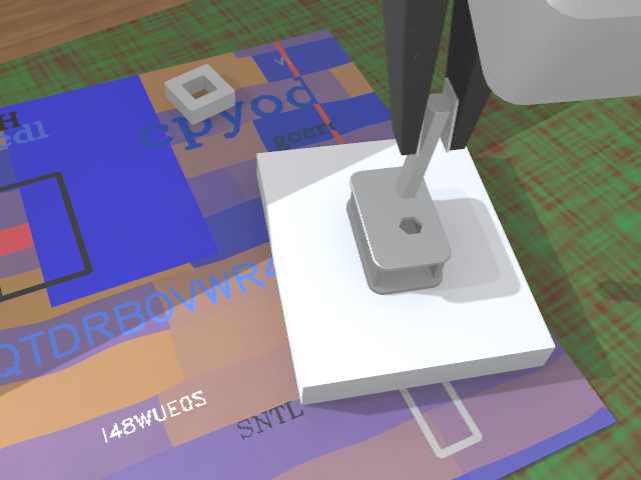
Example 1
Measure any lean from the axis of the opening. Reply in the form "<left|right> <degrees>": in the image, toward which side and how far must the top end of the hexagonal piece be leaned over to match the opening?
left 5
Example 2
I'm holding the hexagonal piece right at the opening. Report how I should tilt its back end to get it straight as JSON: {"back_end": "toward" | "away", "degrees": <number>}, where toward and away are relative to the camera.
{"back_end": "away", "degrees": 4}
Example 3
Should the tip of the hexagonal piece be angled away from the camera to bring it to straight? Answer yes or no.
no
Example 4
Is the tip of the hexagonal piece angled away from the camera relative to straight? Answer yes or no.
yes
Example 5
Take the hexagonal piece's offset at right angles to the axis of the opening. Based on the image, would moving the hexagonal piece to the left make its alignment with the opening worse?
Yes
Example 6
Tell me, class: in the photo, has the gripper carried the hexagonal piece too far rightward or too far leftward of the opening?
It has carried it too far leftward.
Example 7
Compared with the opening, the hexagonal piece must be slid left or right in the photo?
Right
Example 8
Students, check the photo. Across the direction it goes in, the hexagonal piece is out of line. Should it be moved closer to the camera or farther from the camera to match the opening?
Closer
